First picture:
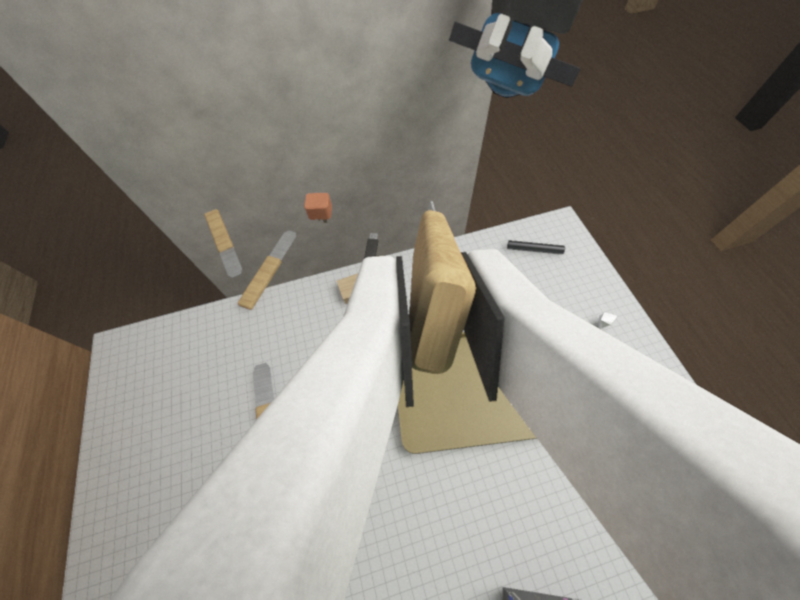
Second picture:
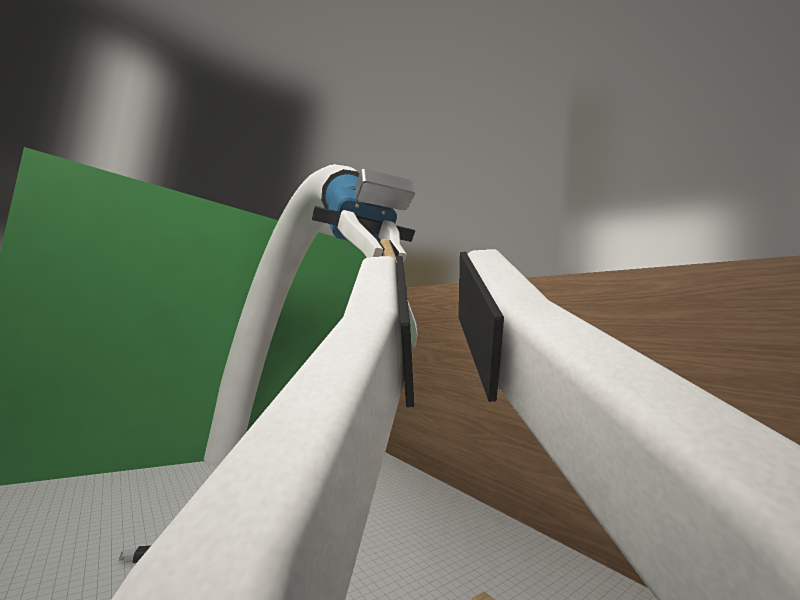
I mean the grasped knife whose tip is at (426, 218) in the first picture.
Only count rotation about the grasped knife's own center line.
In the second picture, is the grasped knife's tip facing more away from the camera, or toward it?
toward

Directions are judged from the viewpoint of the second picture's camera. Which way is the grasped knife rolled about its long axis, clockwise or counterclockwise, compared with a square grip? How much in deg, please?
15.3 degrees counterclockwise

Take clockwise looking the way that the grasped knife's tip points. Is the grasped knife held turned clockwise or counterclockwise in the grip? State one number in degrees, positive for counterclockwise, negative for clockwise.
-15.3

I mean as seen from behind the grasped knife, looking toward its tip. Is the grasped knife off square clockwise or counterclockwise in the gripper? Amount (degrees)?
15.3 degrees clockwise
